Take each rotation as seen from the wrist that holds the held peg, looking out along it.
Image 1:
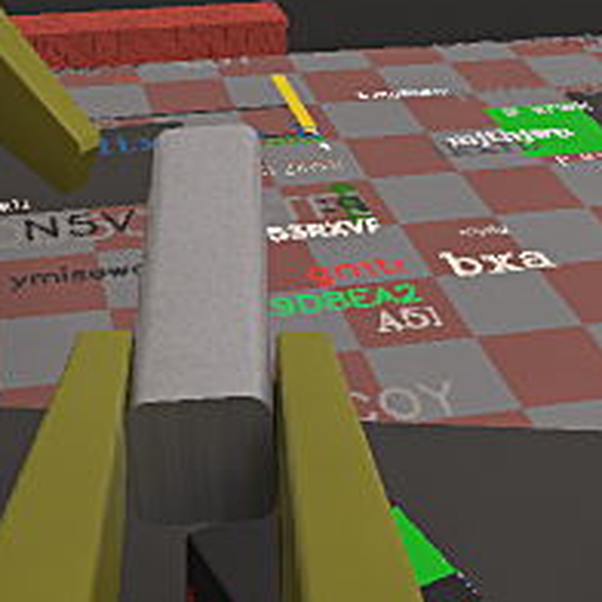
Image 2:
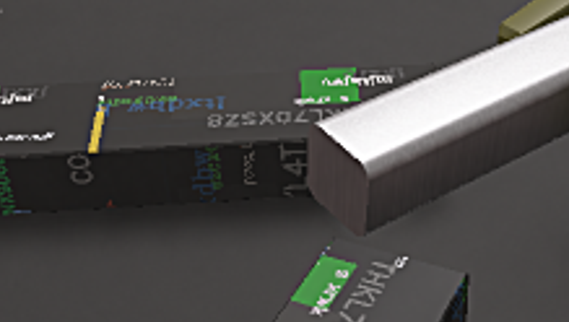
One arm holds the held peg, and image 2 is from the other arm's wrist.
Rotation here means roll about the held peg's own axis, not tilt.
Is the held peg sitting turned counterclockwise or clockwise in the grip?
Counterclockwise
